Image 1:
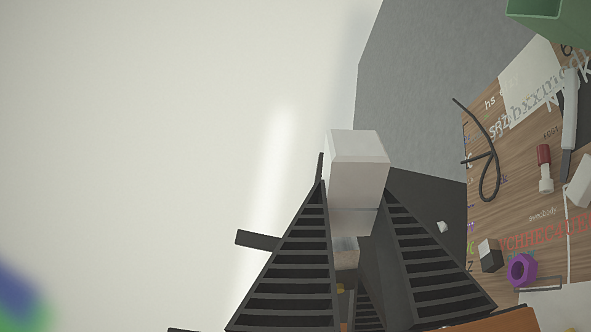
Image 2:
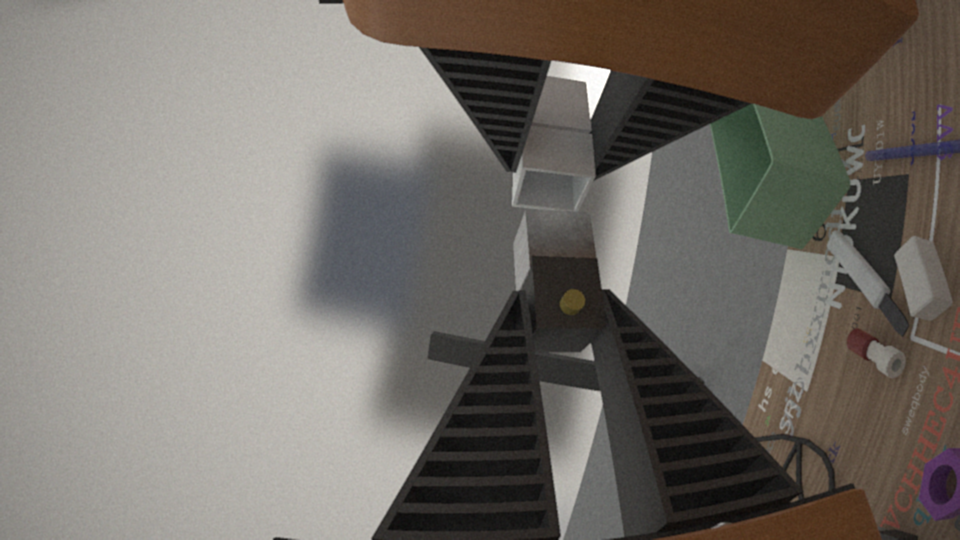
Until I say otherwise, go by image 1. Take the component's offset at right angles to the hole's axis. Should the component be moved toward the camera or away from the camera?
away from the camera
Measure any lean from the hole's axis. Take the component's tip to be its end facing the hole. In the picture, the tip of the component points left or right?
left
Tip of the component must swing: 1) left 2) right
2
